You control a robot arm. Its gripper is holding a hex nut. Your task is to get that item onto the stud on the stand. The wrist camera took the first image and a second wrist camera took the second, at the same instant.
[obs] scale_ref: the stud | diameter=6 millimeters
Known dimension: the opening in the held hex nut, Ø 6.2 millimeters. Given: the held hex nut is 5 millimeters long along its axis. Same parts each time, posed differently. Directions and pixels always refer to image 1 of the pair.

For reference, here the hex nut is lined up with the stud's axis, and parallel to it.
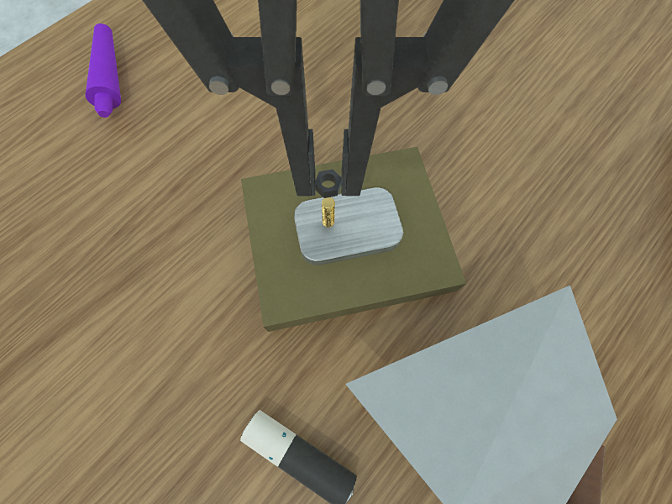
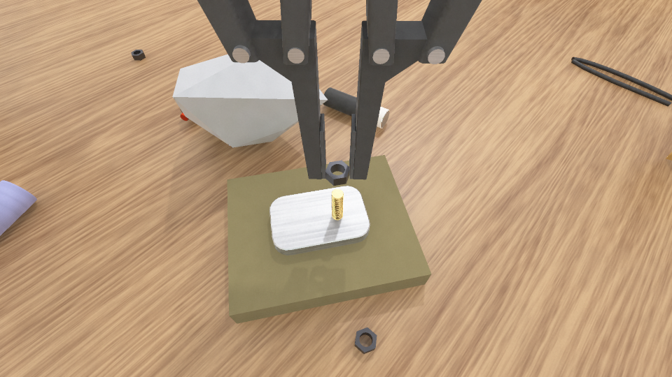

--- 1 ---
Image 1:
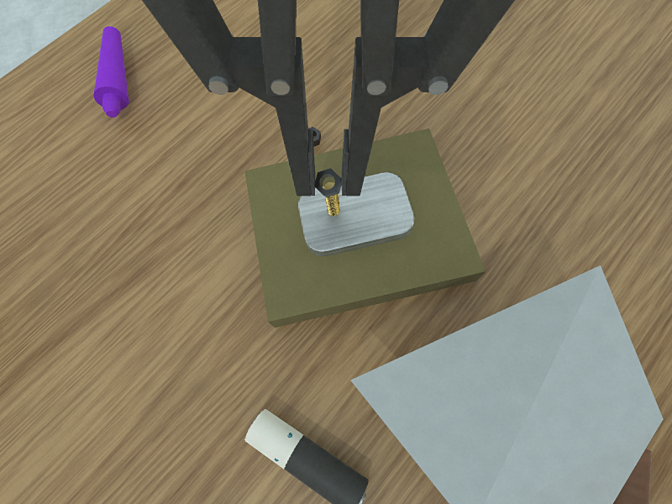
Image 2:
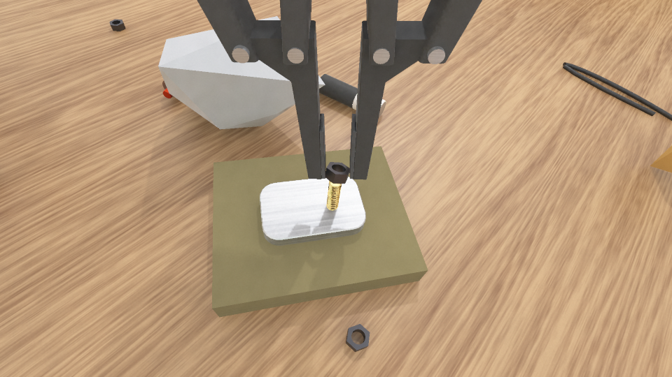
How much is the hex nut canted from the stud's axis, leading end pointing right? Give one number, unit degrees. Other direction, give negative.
10.6

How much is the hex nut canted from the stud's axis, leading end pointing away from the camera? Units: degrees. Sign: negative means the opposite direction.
18.8

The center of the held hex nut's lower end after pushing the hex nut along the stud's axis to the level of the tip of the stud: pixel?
(330, 187)

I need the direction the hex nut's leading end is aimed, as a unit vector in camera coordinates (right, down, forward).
[0.22, 0.02, 0.98]

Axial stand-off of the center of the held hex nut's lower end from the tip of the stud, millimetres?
2.7 mm

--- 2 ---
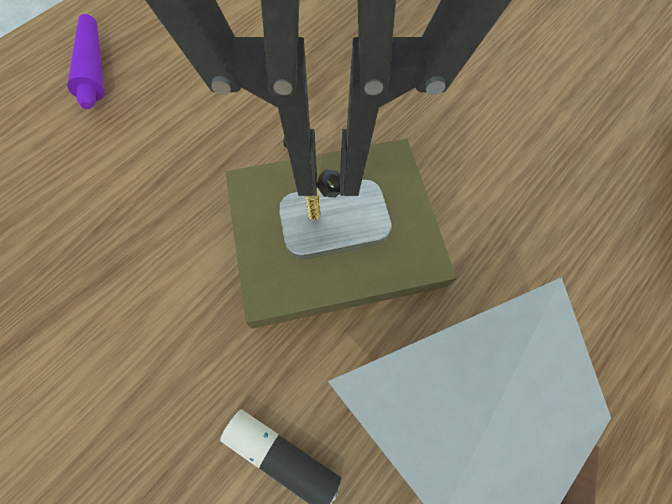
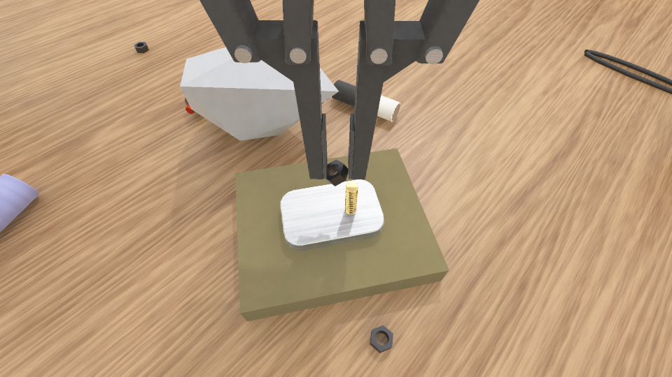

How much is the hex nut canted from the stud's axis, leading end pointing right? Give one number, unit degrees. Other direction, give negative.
-30.9

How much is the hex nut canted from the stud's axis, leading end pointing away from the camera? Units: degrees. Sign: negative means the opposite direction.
1.9

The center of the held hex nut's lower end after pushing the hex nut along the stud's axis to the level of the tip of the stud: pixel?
(327, 194)

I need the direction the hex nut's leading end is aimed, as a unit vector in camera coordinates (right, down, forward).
[-0.51, 0.31, 0.80]

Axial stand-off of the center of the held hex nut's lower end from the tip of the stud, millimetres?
6.6 mm

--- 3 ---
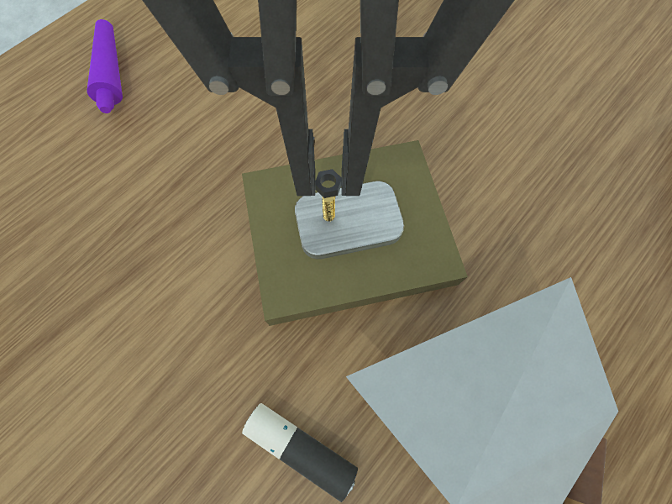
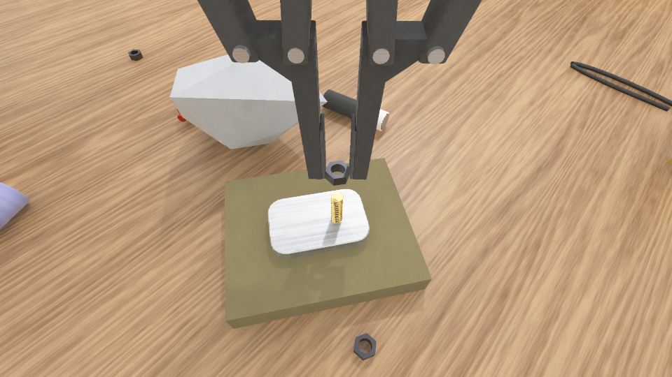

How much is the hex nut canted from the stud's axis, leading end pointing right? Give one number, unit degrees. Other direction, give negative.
1.2

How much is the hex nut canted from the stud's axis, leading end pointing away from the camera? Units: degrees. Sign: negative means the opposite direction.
0.8

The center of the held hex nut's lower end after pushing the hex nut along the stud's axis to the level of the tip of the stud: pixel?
(328, 200)

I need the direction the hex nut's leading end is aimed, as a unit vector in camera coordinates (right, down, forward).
[0.03, 0.34, 0.94]

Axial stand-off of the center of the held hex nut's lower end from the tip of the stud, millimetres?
11.8 mm

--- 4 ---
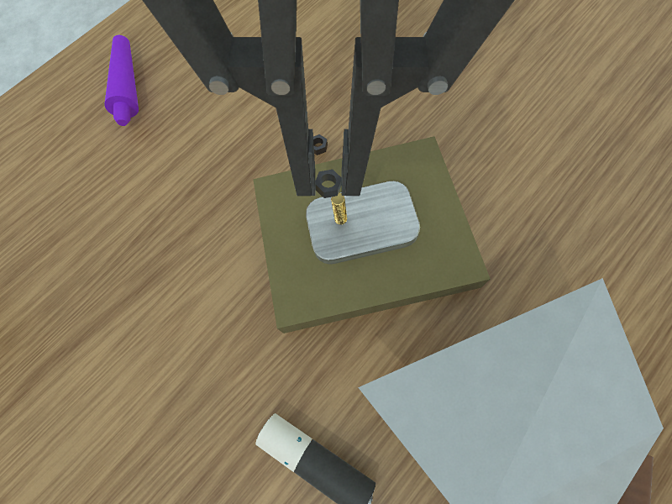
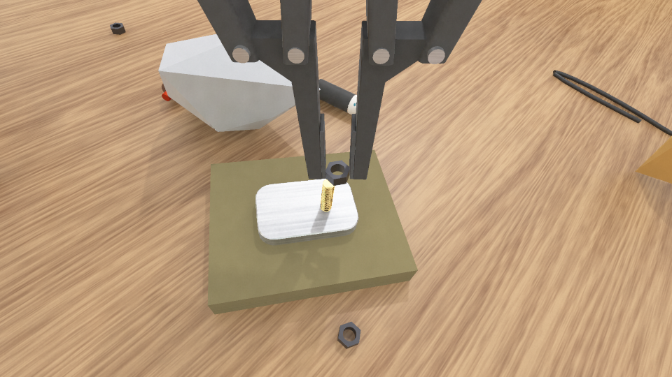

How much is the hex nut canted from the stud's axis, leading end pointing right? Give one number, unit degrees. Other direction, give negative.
-5.4

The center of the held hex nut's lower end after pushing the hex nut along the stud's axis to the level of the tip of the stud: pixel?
(329, 195)

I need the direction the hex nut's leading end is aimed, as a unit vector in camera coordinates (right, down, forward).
[0.00, 0.36, 0.93]

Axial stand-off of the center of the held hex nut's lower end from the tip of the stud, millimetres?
7.2 mm
